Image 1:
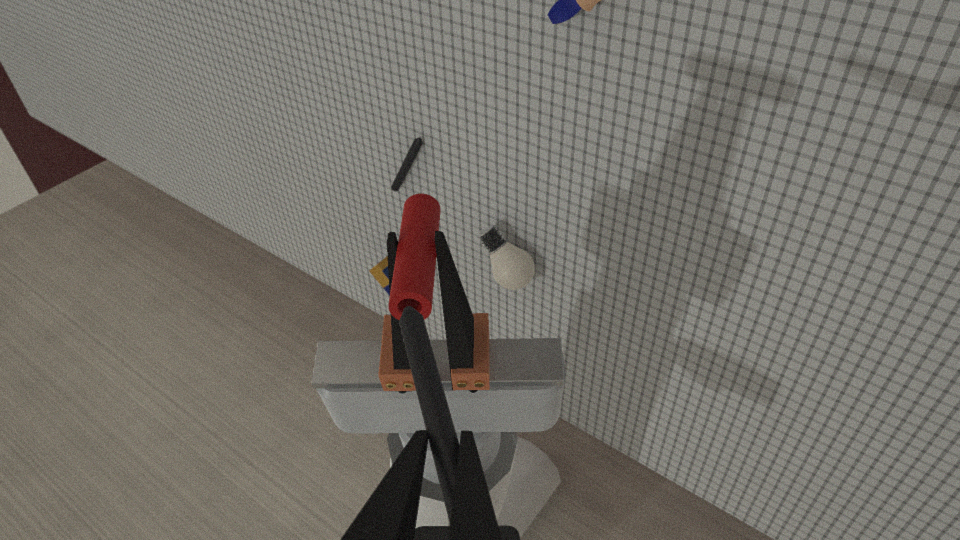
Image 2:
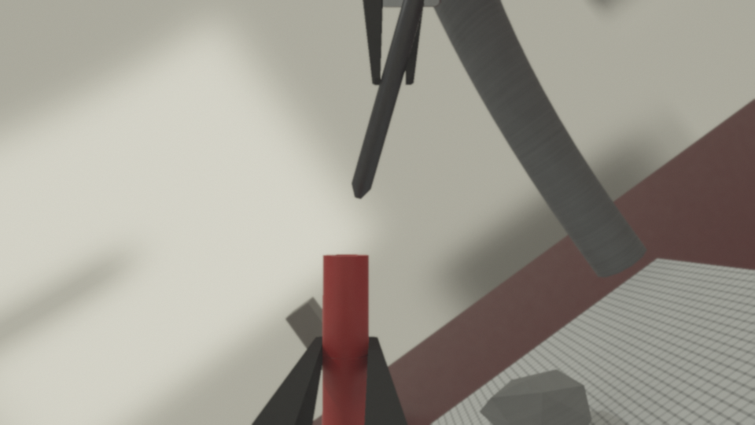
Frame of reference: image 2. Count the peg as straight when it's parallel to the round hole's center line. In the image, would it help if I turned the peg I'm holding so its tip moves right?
Yes
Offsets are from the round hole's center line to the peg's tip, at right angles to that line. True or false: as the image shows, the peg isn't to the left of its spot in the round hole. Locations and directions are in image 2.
True
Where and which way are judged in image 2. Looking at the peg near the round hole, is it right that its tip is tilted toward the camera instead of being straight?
No
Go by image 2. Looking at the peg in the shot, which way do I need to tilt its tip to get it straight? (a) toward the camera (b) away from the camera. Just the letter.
a
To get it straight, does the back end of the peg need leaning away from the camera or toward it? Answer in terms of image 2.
Away from the camera
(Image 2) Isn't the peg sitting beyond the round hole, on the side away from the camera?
Yes
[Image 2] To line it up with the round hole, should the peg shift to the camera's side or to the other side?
the camera's side
